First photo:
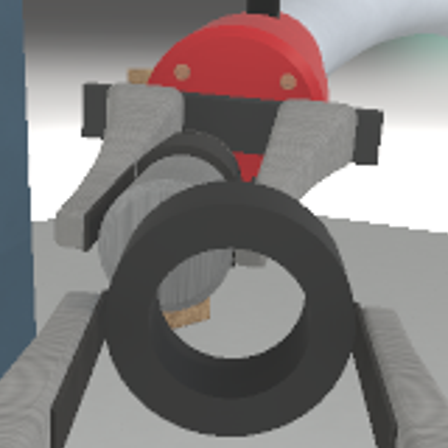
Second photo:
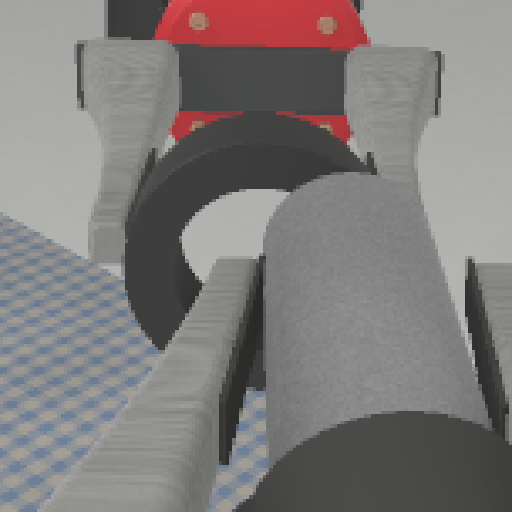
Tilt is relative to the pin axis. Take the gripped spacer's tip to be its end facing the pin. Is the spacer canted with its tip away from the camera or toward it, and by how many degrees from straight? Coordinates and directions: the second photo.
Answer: Tip toward the camera, 8°
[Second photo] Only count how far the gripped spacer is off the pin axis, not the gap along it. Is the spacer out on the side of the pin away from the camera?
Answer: Yes
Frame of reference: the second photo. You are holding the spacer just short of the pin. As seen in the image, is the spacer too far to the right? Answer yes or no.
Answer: No
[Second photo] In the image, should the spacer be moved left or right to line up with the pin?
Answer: Right
